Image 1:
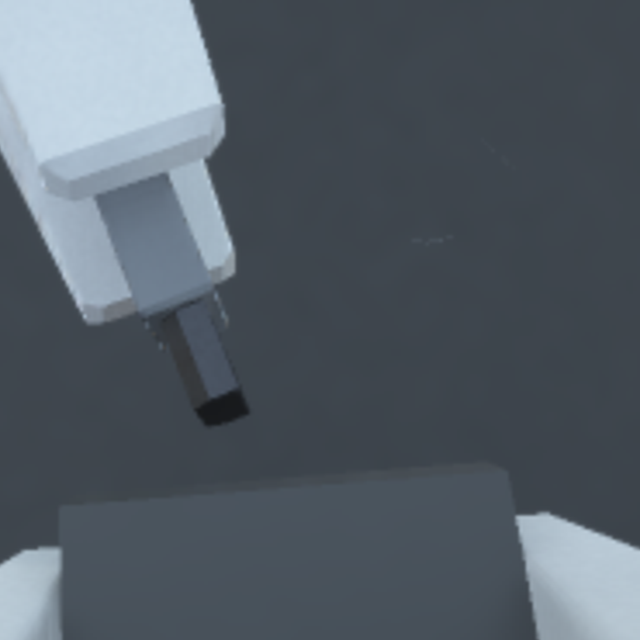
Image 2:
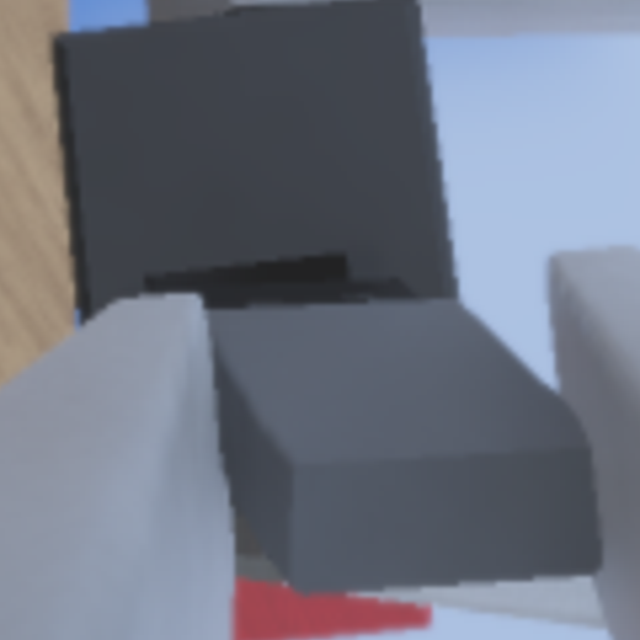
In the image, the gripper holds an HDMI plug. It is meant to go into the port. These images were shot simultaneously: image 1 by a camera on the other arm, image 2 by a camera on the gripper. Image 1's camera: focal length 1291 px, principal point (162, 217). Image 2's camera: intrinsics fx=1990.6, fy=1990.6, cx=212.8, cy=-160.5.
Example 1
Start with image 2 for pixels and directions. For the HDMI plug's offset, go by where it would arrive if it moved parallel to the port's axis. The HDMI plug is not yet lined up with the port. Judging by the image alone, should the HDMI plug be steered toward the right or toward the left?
Toward the left

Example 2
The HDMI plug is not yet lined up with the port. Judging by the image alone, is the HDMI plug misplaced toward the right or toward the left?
Toward the right

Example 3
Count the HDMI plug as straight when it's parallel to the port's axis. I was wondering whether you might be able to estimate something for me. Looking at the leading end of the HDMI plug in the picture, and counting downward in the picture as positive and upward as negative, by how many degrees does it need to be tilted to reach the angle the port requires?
+15°

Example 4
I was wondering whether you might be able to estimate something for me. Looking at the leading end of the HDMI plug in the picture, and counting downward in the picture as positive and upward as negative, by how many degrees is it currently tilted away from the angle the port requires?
-15°

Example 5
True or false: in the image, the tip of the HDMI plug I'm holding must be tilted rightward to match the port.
True

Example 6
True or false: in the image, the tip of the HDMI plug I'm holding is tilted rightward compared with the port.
False

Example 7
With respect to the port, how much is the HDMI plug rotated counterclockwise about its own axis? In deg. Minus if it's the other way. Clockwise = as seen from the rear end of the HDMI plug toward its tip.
-6

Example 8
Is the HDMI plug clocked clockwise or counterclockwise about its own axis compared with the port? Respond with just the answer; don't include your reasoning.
Clockwise

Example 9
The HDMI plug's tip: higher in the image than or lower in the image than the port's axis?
Lower
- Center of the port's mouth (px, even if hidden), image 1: (244, 528)
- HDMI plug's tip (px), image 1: (223, 411)
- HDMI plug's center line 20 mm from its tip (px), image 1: (147, 220)
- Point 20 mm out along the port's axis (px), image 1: (226, 325)
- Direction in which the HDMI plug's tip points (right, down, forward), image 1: [0.35, 0.88, -0.32]
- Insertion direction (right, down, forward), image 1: [0.06, 0.87, -0.48]
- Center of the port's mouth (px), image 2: (249, 300)
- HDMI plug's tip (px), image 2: (297, 314)
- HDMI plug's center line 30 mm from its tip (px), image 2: (424, 485)
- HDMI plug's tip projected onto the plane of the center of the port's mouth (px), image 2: (294, 310)
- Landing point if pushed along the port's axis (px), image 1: (232, 519)

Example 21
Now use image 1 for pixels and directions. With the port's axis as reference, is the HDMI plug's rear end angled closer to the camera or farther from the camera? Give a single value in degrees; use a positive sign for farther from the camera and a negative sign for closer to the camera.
-10
